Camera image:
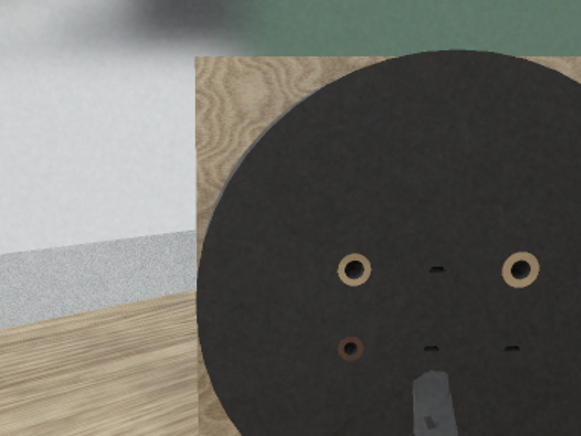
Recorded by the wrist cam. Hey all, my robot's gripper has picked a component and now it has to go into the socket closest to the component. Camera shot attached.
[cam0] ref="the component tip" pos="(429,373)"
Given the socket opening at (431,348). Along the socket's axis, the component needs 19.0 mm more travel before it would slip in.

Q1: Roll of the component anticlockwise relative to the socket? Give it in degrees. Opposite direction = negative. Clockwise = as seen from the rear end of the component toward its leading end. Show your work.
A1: Across its leading end, its midline runs from (421,376) to (437,370)
Matched to the socket, that would run from (420,372) to (437,374)
So it's rolled about 26° anticlockwise
Final answer: 26
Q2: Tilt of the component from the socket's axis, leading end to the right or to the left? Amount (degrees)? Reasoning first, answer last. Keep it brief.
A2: Leading end at (429,373)
30 mm back along its center line: (434,420)
If it were straight, that would be at (470,421)
The difference has a component of 34.2 px to the left
At about 4.28 px/mm, that's 34.2 / 4.28 = 8.0 mm
Its rear end leans asin(8.0 / 30) = 15° that way, so its leading end points to the right
Final answer: 15 degrees right
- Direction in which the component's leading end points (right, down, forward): [0.27, -0.22, 0.94]
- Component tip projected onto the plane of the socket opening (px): (409,350)
